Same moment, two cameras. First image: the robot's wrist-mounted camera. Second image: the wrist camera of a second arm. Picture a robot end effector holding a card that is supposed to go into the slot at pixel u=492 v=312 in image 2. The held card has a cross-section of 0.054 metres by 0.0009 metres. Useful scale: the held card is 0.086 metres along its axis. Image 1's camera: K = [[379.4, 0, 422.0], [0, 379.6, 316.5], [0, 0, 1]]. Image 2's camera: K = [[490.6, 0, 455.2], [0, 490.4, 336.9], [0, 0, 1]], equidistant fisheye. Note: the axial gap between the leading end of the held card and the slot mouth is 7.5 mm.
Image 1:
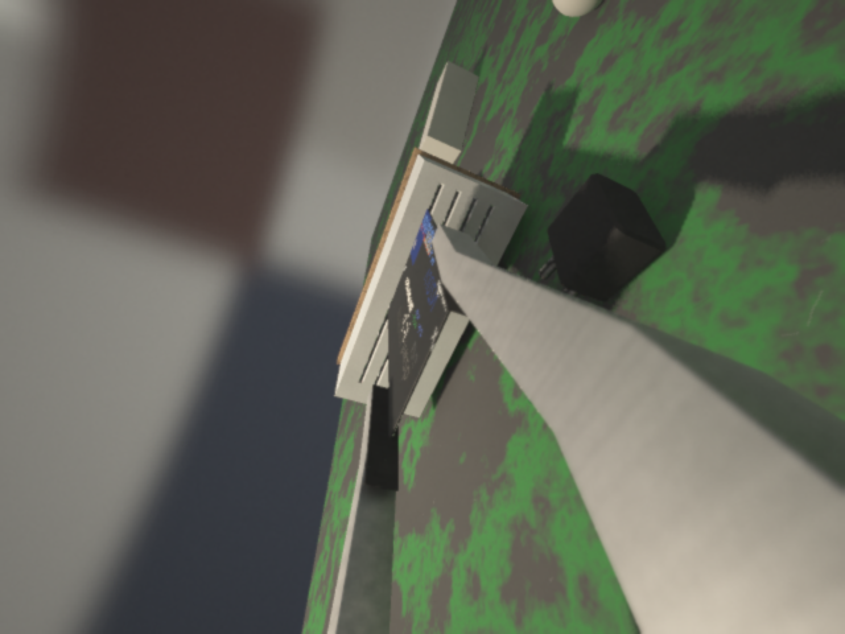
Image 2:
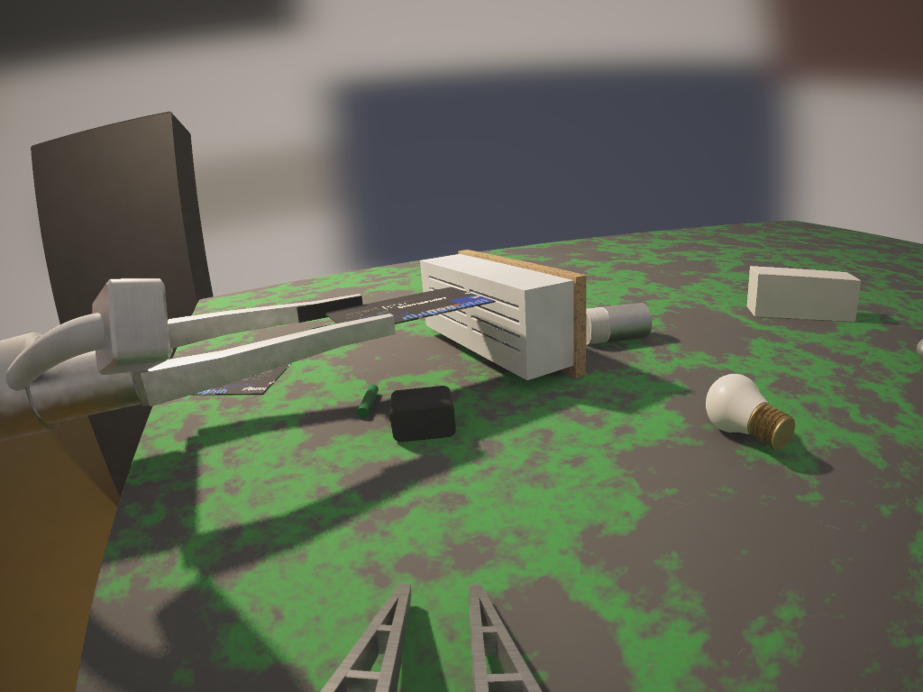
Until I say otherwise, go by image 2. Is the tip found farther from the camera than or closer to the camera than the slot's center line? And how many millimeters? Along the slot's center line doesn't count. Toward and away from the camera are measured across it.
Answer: 6.9 mm farther
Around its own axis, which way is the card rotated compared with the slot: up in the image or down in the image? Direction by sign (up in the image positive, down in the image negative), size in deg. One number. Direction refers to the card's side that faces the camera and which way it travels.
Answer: 1
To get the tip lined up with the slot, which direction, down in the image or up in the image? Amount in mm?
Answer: 13.8 mm down
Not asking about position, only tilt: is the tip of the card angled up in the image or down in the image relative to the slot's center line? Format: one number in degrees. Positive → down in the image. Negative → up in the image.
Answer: 0
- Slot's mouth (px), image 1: (435,246)
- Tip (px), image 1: (407,263)
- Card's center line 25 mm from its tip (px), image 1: (410,283)
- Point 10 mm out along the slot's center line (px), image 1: (437,252)
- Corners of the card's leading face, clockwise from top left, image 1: (425,211), (427,212), (390,309), (388,308)
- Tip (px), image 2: (472,293)
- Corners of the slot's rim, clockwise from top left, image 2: (471,303), (517,321), (517,323), (471,305)
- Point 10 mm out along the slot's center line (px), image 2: (478,315)
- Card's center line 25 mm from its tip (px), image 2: (435,301)
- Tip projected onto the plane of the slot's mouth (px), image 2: (482,291)
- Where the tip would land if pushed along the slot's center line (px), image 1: (406,258)
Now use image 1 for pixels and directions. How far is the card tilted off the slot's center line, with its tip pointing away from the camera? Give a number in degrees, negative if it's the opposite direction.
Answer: 0
